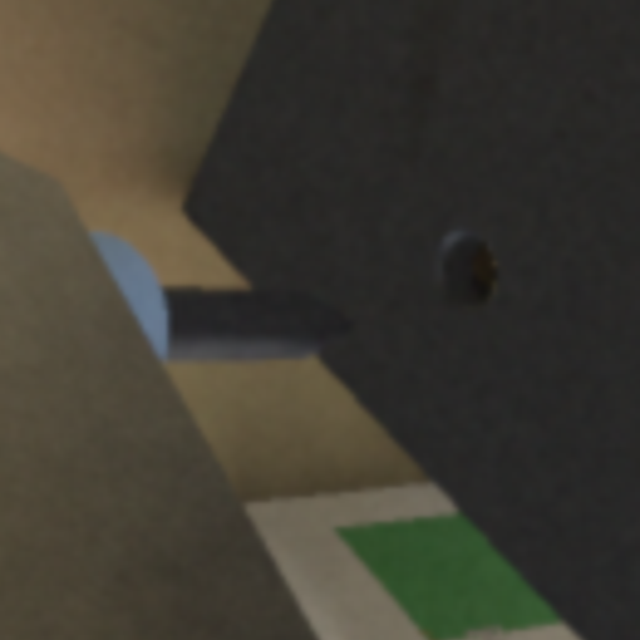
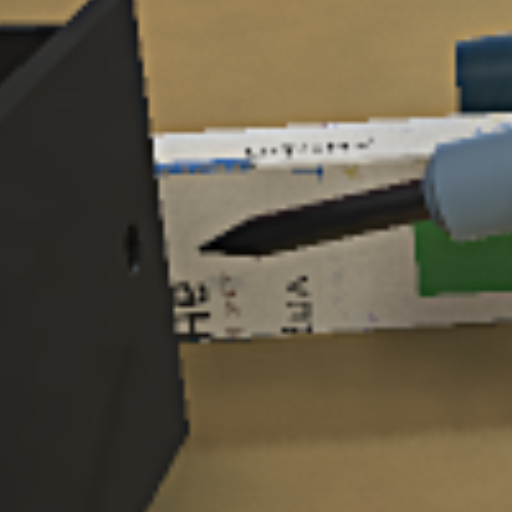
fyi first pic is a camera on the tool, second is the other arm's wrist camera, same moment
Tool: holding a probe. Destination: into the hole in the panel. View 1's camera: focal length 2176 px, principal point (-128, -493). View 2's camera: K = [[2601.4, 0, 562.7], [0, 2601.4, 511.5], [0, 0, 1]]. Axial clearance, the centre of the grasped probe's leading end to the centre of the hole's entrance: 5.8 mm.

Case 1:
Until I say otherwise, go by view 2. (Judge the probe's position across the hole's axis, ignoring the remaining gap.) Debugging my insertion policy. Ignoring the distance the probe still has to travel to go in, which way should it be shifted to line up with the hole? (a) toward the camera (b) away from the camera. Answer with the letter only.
a

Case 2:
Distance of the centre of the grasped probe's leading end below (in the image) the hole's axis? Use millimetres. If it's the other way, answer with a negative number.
0.4

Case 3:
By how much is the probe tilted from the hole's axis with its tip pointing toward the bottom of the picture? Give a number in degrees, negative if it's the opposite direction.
10

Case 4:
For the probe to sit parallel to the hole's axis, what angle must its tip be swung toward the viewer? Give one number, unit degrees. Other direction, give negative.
10
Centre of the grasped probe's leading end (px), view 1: (349, 324)
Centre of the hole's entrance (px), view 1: (465, 271)
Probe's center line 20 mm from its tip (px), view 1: (195, 324)
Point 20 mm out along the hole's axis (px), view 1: (264, 253)
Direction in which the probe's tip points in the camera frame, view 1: [0.67, 0.26, 0.70]
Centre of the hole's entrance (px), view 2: (133, 248)
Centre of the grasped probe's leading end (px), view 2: (199, 249)
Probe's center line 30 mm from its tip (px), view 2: (440, 195)
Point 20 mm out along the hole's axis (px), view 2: (308, 243)
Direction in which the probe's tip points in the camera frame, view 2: [-0.94, 0.17, 0.29]
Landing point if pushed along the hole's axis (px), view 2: (149, 251)
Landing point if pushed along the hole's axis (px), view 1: (404, 327)
